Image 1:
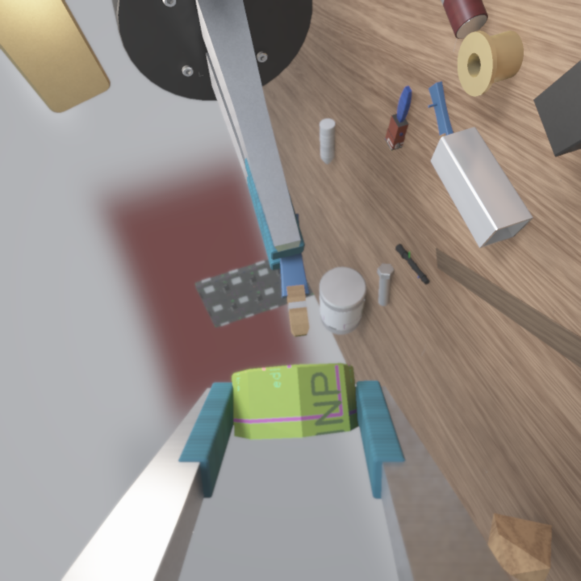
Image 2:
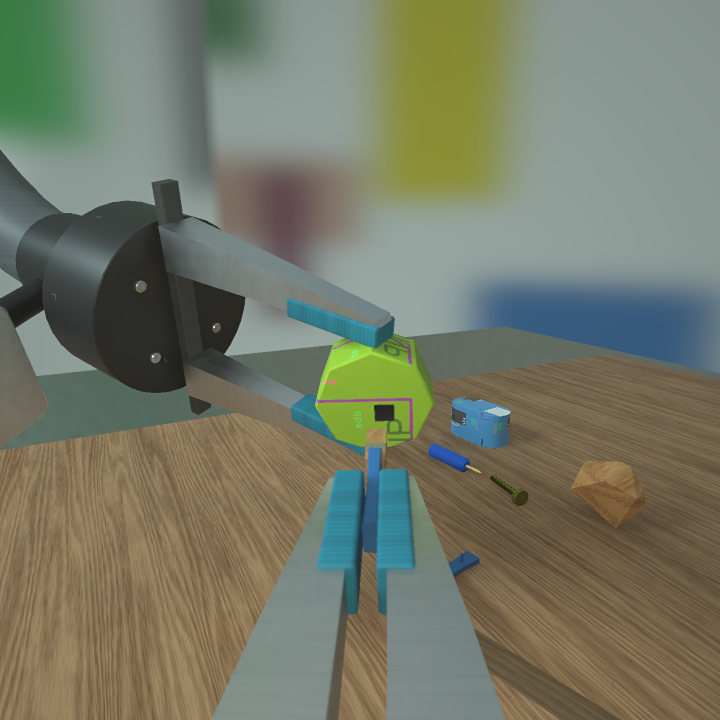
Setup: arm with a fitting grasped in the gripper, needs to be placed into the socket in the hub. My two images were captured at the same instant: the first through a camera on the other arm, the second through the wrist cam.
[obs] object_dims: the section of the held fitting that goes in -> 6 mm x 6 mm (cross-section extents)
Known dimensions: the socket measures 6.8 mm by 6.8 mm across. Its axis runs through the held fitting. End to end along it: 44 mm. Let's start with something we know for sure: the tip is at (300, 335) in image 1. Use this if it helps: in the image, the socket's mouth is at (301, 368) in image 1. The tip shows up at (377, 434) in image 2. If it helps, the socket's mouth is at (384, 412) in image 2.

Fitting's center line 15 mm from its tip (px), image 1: (295, 293)
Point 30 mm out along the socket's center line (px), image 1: (294, 284)
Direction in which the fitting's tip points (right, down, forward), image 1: [0.12, 0.96, -0.23]
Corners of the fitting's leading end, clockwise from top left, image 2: (370, 428), (383, 428), (383, 439), (371, 439)
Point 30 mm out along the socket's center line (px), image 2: (383, 472)
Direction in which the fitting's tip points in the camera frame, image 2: [0.06, -0.43, 0.90]
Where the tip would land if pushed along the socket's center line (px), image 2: (377, 414)
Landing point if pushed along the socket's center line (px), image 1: (303, 368)

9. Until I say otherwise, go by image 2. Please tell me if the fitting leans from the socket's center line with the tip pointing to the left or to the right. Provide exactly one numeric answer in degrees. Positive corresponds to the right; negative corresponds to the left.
1

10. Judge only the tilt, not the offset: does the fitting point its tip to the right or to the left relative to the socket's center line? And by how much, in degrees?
1° right

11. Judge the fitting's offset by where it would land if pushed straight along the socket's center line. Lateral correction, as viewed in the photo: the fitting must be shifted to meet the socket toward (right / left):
Right

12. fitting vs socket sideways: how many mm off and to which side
2 mm, left

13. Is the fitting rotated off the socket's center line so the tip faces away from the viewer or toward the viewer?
Away

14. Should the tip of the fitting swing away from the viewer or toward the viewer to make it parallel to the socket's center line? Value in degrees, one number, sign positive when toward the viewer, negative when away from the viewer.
3

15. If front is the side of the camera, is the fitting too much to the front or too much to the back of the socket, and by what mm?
Too much to the back, 1 mm.

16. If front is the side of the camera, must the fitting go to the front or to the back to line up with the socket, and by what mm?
To the front, 1 mm.
